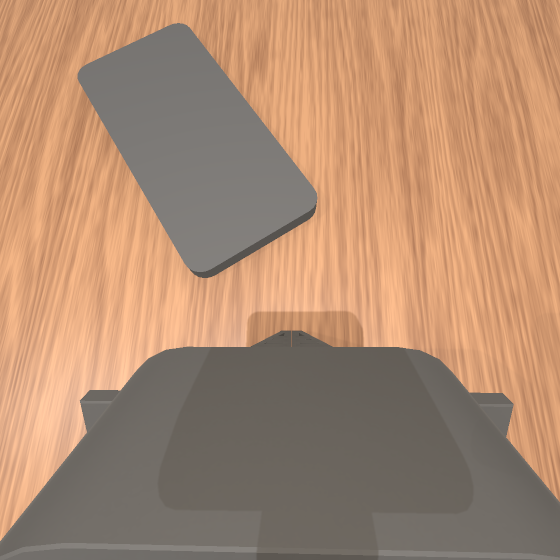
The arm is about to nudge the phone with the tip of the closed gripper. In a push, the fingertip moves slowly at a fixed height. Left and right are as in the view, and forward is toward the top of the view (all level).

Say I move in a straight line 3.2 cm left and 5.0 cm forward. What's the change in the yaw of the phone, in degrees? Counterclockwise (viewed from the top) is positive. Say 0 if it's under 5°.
0

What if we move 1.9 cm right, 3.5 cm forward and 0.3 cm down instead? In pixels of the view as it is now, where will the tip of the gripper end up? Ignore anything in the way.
(331, 265)

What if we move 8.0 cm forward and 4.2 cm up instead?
(289, 120)
